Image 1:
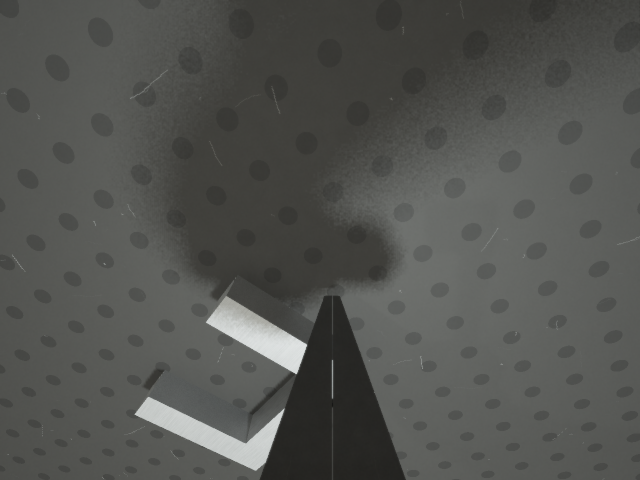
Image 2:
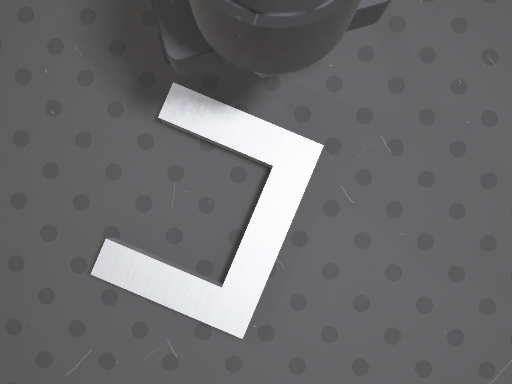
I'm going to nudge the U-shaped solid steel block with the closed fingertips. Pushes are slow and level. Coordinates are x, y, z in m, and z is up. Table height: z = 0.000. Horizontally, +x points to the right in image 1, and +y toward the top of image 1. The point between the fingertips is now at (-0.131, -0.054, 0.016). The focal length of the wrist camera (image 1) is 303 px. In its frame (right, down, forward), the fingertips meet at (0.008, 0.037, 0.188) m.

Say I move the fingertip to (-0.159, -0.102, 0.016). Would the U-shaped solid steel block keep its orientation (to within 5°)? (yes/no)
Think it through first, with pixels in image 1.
The push goes from (332, 300) to (289, 357).
In image 1, it goes mostly down.
The center of mass is at (260, 390). Projected to the push's height, it's at (259, 395).
The push's line passes through the center of mass.
Pushing down, through the center of mass, slides it with almost no turn.
Answer: yes
